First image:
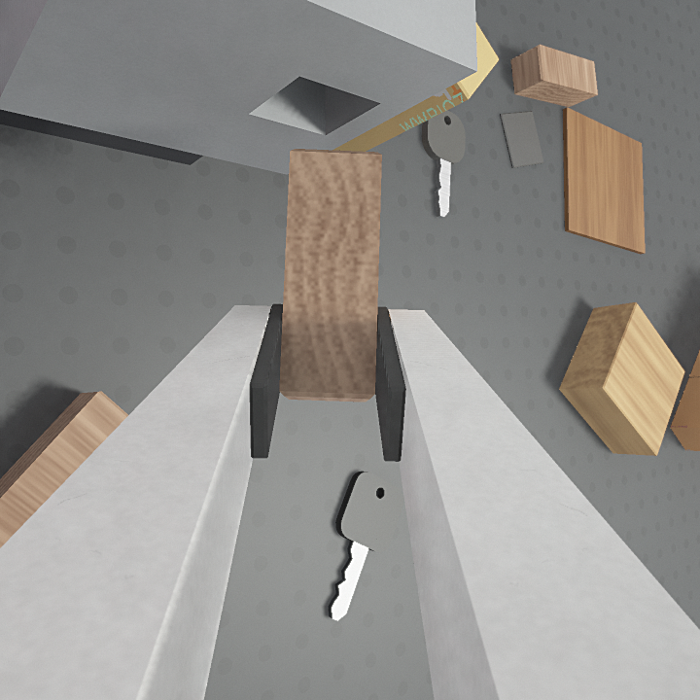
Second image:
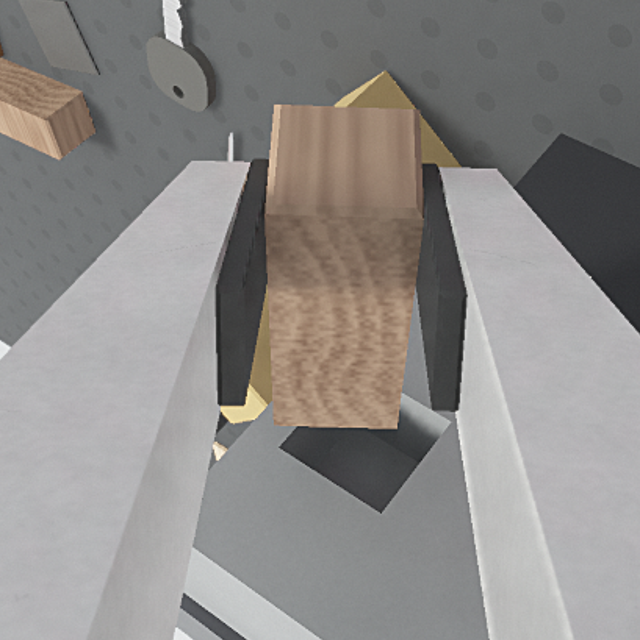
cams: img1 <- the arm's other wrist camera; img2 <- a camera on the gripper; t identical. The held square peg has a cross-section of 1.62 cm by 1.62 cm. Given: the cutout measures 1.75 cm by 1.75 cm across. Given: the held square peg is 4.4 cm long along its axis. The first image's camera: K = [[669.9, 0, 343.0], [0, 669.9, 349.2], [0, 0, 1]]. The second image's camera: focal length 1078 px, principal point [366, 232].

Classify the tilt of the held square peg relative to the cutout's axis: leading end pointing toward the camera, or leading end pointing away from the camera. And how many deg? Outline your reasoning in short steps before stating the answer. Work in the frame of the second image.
If it were straight, the held square peg would be seen about 34° from end-on
It's seen about 33° from end-on
Its tail end leans 34 - 33 = 1° toward the camera, so its leading end points away from the camera
Answer: away, 1 degree
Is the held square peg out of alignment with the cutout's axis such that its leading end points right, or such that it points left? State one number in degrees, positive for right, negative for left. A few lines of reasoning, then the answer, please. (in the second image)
Leading end at [336, 378]
30 mm back along its center line: [342, 237]
If it were straight, that would be at [330, 231]
The difference has a component of 12.2 px right
At about 8.65 px/mm, that's 12.2 / 8.65 = 1.4 mm
Its tail end leans asin(1.4 / 30) = 3° that way, so its leading end points left
Answer: -3
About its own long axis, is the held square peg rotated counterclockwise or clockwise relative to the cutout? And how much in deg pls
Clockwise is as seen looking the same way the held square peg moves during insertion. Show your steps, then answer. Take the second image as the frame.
Across its leading end, its midline runs from [283, 376] to [390, 379]
Matched to the cutout, that would run from [294, 351] to [380, 405]
So it's rolled about 35° counterclockwise
Answer: counterclockwise, 35 degrees
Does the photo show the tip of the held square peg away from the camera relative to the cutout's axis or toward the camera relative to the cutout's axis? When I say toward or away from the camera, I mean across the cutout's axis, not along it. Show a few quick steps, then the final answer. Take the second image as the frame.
The second image: leading end at [336, 378], cutout at [365, 434]
The first image: leading end at [335, 166], cutout at [313, 108]
Let g be the gap along the axis, d the offset away from the second image's camera, and s the offset to the right in the second image
s ≈ -3.8 mm
In the second image it looks 7.6 mm out along the axis: 0.52 g + 0.85 d + 0.02 s = 7.6
In the first image it looks 10.1 mm out along the axis: 0.91 g + 0.42 d + 0.02 s = 10.1
Solving: g = 9.8 mm, d = 3.1 mm
Answer: away
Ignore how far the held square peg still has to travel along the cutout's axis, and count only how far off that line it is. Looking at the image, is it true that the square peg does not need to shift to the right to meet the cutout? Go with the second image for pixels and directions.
No
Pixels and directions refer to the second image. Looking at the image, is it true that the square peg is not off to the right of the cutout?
Yes
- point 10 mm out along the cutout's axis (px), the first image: [314, 161]
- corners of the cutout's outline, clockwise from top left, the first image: [248, 114], [299, 76], [380, 103], [325, 135]
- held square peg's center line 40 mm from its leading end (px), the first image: [327, 378]
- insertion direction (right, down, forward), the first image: [-0.01, -1.00, 0.08]
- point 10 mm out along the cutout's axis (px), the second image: [365, 395]
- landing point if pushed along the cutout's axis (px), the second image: [338, 417]
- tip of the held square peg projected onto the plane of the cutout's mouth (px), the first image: [335, 115]
